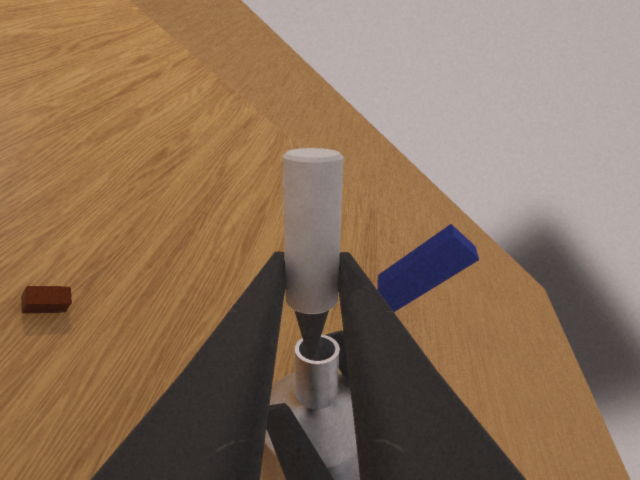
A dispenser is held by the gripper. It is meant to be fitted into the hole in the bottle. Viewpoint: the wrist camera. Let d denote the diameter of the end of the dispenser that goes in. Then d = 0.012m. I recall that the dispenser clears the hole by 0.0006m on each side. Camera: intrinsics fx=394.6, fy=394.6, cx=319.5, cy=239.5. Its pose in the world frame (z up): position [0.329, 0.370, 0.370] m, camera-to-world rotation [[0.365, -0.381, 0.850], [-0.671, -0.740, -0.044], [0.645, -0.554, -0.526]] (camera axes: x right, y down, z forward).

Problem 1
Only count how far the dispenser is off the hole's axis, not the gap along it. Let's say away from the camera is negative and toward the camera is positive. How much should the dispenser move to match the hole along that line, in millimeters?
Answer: -12.2 mm
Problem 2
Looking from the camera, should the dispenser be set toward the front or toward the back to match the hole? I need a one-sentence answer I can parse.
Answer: It should be set toward the back.
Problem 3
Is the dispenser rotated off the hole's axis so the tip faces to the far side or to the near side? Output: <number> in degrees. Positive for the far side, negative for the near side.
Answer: -2
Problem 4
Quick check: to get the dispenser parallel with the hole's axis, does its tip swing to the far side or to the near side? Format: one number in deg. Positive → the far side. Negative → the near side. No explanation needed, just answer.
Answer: 2
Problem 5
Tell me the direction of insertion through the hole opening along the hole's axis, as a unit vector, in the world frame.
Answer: [0.00, -0.68, -0.73]
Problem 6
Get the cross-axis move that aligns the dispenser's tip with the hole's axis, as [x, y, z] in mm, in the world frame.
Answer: [12.1, 2.0, -1.8]
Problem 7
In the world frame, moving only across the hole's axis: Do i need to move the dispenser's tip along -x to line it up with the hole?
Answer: No
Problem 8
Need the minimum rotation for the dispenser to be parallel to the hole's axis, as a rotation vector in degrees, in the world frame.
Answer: [1, -2, 1]
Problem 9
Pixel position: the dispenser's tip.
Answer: [311, 355]
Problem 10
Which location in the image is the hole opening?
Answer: [317, 348]
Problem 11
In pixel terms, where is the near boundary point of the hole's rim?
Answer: [317, 361]
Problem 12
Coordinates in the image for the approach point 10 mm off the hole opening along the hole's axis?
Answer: [317, 325]
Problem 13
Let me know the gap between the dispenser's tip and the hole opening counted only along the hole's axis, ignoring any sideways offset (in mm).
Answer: 7.3 mm
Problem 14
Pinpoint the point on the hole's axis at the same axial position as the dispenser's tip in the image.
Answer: [317, 331]
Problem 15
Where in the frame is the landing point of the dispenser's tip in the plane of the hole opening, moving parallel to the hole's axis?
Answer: [311, 373]
